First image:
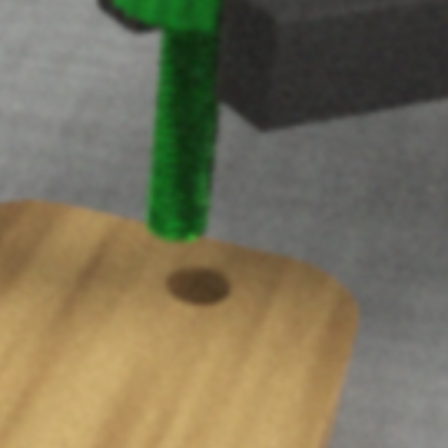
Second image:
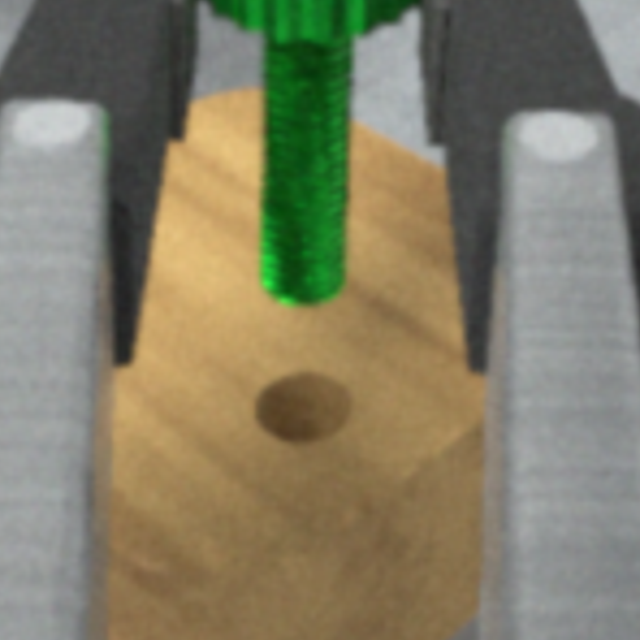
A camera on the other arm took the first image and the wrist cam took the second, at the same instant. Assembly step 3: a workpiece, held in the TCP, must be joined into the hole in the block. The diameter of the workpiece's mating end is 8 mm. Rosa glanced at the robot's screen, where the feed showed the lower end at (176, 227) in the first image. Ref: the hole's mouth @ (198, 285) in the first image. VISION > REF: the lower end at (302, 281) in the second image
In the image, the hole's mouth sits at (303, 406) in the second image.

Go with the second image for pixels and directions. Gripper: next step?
Swing the workpiece's tail end 3.1 deg left, pivoting on its lower end. Shift the workpiece 0.4 cm toward the camera. Then guide it straight in.
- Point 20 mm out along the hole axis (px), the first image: (217, 154)
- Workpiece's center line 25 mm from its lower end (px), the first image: (193, 39)
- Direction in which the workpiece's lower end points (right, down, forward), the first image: [0.01, 0.77, 0.63]
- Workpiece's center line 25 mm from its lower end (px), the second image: (308, 37)
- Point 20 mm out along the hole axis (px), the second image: (295, 221)
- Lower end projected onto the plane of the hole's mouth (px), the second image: (306, 372)
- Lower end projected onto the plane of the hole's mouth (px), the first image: (168, 292)
